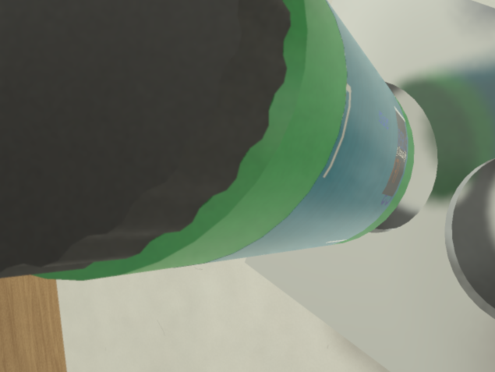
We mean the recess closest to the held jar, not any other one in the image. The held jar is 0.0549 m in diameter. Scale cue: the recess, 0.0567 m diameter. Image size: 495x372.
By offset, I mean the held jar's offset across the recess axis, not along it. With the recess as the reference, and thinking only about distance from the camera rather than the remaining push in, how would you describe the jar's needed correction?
Further from the camera
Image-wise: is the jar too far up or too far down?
Too far up
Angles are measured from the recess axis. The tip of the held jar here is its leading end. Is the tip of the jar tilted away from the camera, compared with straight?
Yes
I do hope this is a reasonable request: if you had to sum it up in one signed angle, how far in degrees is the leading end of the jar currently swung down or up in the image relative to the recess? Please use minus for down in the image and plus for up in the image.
-9°
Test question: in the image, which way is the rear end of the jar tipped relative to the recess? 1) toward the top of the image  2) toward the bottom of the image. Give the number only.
1
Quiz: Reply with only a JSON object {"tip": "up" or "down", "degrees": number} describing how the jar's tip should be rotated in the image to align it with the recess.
{"tip": "up", "degrees": 9}
